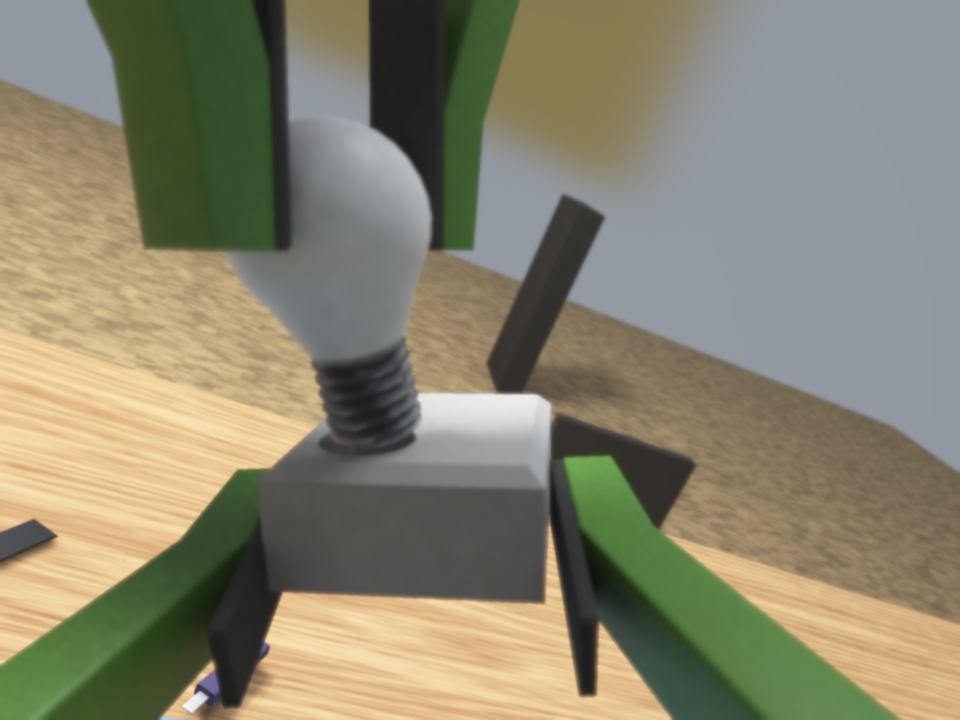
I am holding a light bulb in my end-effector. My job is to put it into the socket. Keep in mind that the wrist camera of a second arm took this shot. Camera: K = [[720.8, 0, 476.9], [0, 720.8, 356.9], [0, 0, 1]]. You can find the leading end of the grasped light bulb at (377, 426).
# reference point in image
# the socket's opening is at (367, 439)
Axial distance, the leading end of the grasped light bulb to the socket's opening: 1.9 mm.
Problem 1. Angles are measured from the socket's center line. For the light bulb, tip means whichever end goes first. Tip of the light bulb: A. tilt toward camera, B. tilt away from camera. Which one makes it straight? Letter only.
A
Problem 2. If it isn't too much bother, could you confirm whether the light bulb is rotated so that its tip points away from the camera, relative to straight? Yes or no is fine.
Yes
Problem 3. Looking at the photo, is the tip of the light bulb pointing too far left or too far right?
It's pointing too far right.
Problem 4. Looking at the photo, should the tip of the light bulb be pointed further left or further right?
It should be pointed further left.
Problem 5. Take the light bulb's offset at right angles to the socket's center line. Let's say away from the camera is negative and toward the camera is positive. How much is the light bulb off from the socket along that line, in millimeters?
+1.1 mm
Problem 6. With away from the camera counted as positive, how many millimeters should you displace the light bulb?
1.1 mm
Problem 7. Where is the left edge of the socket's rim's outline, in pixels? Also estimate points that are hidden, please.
(318, 442)
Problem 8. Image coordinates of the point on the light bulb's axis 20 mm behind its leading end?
(340, 275)
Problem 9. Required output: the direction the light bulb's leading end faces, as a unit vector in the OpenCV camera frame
[0.16, 0.91, 0.39]
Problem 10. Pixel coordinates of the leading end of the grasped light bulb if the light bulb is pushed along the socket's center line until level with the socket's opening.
(377, 441)
